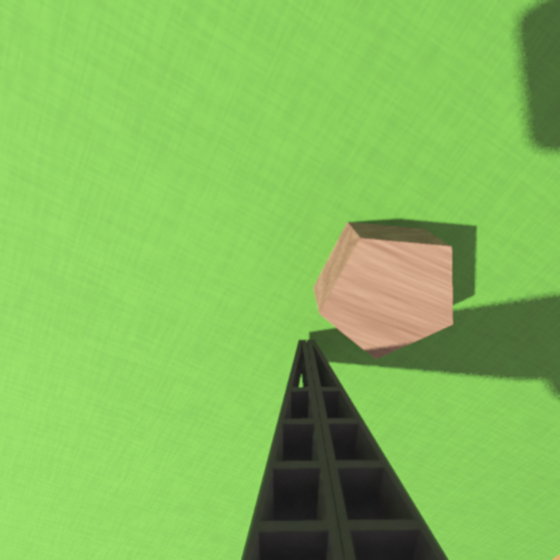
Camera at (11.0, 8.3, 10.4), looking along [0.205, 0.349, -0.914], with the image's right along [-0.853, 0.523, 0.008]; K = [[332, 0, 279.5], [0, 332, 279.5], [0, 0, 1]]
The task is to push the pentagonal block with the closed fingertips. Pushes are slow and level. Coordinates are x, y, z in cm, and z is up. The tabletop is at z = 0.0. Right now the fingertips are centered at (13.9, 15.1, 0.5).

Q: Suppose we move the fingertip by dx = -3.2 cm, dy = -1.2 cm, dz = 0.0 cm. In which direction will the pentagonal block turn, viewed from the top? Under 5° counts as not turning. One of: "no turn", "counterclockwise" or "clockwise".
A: no turn

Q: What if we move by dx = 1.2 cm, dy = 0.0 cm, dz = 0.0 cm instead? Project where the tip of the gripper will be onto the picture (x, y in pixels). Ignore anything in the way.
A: (278, 367)

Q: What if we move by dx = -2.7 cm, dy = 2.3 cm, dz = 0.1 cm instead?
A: (401, 368)

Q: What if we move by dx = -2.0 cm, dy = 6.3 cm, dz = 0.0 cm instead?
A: (422, 439)
